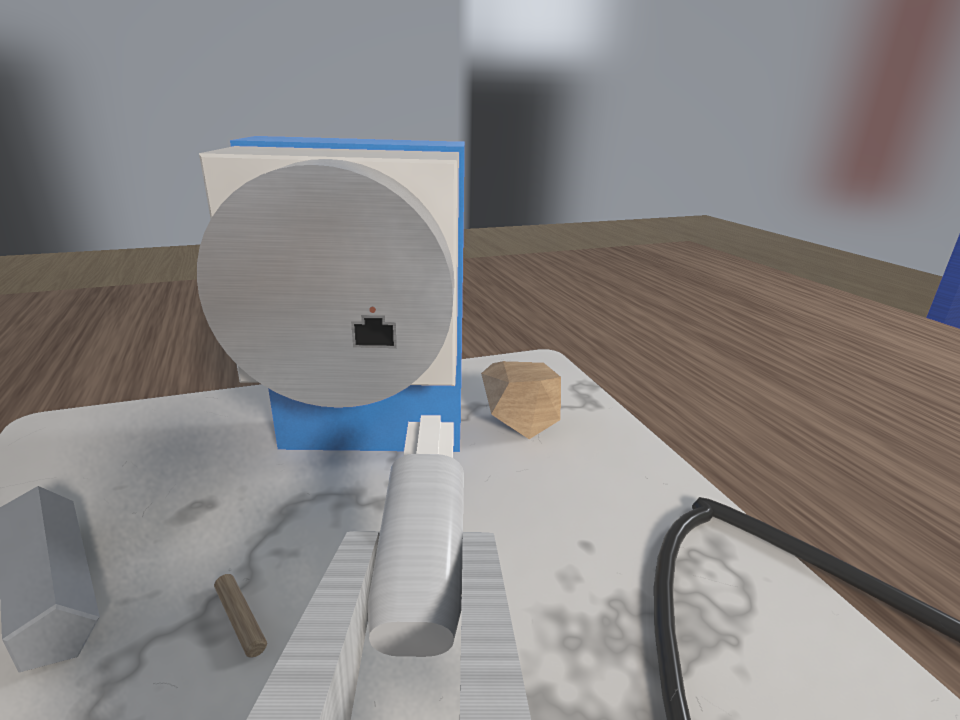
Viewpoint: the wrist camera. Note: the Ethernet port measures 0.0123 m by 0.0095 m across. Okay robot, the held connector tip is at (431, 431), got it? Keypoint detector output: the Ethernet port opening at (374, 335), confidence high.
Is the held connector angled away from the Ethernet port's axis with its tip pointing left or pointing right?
Left

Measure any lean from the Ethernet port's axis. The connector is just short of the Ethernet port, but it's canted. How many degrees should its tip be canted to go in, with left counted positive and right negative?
-2°

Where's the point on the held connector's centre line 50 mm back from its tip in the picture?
(414, 608)

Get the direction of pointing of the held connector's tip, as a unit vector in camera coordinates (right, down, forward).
[-0.01, -0.56, 0.83]

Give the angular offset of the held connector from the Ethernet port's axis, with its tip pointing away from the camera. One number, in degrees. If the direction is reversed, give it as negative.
-8

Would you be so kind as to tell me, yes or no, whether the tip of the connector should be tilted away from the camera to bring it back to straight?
Yes

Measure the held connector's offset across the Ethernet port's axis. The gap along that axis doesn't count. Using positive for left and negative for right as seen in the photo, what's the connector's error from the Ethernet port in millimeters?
-23 mm

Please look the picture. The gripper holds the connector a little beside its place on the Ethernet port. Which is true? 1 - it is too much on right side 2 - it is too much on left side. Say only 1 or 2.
1

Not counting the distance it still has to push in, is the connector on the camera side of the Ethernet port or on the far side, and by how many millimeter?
On the far side, 4 mm.

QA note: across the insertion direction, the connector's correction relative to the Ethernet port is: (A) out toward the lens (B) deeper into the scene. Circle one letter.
A

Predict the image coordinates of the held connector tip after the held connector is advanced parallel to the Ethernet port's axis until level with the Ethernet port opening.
(439, 364)
